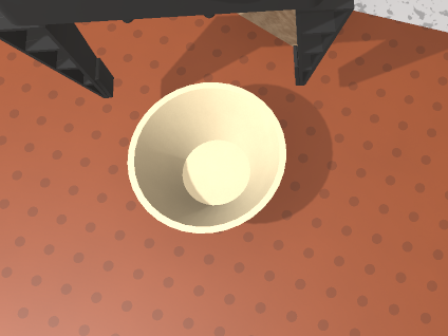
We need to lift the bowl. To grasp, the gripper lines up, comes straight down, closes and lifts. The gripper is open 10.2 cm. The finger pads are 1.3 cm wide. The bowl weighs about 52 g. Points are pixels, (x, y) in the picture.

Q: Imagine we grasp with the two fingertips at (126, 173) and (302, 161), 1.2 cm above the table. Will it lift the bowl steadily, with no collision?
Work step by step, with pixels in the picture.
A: Way in: clear.
The fingers overlap it by 2.7 cm from their tips.
Width at the pads: 8.2 cm
Once gripped, the pads press on it about 25° from head-on.
Weight: about 52 g
Center of mass: (212, 165), 0.0 cm horizontally from the middle of where it's gripped
The pads can hold that.
Answer: Yes.
